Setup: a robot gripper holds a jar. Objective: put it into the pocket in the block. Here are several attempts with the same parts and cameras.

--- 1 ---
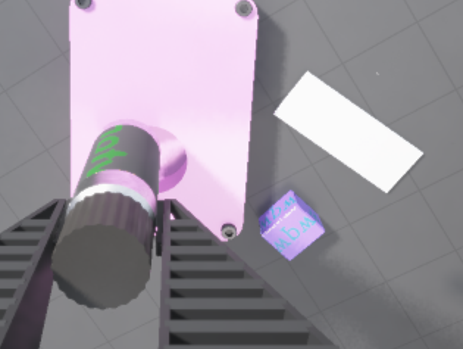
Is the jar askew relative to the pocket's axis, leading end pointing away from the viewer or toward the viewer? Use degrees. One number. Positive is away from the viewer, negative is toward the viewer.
-0.3

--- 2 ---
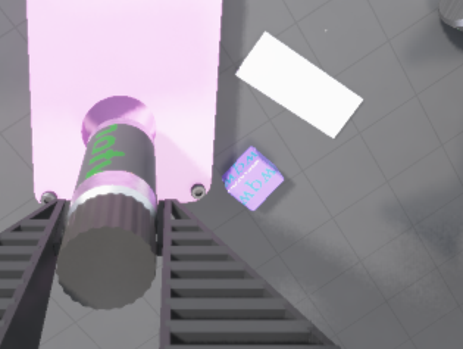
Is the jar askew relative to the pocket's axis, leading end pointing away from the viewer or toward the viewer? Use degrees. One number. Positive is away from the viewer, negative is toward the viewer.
-0.9

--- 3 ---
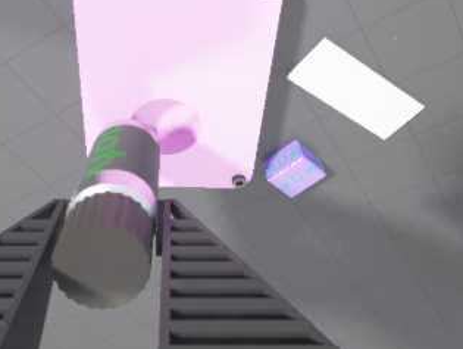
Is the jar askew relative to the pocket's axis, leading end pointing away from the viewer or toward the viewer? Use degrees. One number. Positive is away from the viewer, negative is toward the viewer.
14.8
